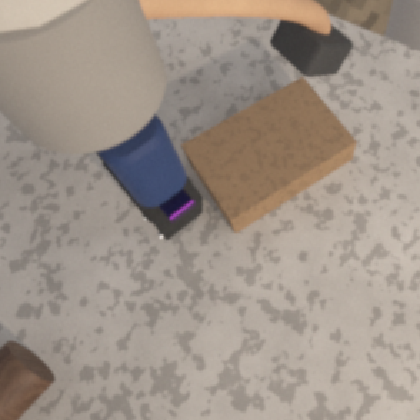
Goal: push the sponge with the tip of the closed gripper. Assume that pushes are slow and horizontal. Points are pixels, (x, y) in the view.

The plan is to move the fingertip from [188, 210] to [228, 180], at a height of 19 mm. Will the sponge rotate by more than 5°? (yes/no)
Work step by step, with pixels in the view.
In the view, it goes mostly right.
The center of mass is at [270, 152].
The push's line passes through the center of mass.
Pushing right, through the center of mass, slides it with almost no turn.
Answer: no
